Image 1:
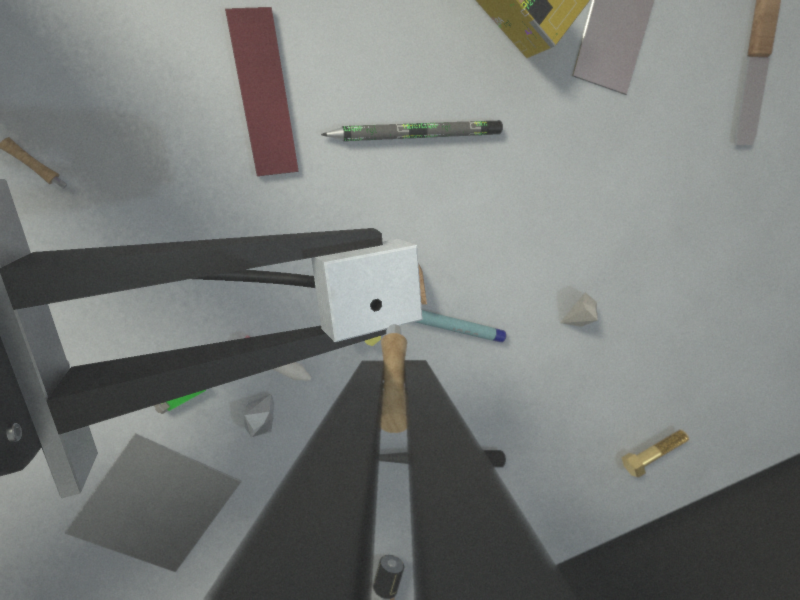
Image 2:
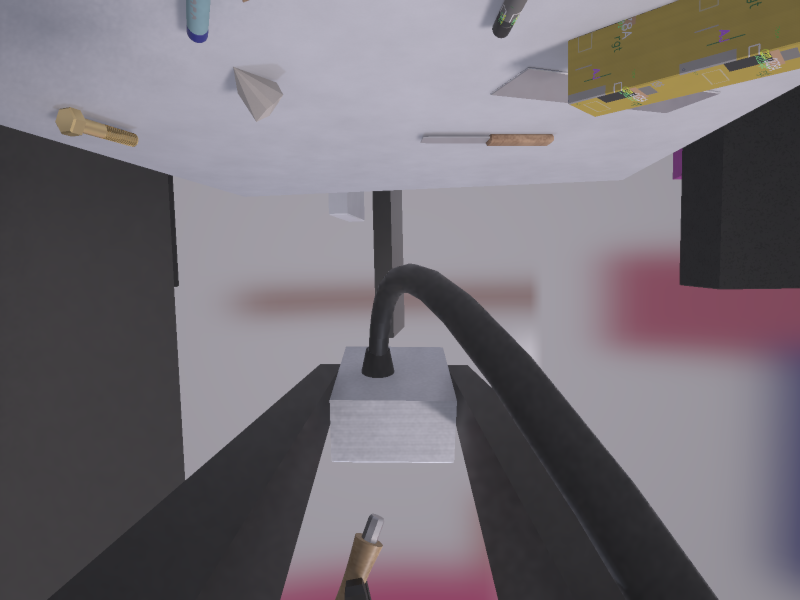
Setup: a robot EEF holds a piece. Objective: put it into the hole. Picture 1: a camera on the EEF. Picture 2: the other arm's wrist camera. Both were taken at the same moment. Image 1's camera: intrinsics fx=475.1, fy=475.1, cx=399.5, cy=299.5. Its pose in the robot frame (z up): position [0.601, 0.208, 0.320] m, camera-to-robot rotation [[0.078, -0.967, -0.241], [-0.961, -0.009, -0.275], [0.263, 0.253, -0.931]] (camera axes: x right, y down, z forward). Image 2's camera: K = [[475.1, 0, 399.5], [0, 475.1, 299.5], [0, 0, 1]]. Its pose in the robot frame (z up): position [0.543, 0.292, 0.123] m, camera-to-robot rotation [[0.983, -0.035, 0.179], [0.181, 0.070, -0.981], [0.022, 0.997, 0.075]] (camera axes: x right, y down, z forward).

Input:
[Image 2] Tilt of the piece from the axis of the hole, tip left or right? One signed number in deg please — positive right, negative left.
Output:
+21.7

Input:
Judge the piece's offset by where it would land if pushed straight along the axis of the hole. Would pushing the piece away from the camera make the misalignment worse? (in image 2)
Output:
No

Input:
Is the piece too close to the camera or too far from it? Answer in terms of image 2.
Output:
Too close

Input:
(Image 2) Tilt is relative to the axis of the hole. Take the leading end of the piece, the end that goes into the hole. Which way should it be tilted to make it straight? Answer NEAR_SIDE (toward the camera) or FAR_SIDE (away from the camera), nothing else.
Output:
NEAR_SIDE

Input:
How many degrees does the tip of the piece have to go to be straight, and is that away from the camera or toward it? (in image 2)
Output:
26.4°, toward the camera
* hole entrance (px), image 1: (376, 305)
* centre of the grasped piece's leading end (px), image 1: (394, 328)
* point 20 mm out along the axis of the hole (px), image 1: (401, 322)
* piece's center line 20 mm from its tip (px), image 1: (394, 379)
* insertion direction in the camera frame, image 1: [-0.44, -0.25, 0.86]
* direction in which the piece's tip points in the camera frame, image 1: [-0.01, -0.63, 0.78]
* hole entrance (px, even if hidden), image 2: (377, 428)
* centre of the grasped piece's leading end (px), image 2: (377, 516)
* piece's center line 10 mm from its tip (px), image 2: (363, 554)
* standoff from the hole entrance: 23.7 mm
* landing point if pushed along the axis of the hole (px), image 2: (377, 436)
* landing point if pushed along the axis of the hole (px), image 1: (364, 307)

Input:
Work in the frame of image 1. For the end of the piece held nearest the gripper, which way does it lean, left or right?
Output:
left

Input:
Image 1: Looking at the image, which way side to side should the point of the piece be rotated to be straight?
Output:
Left
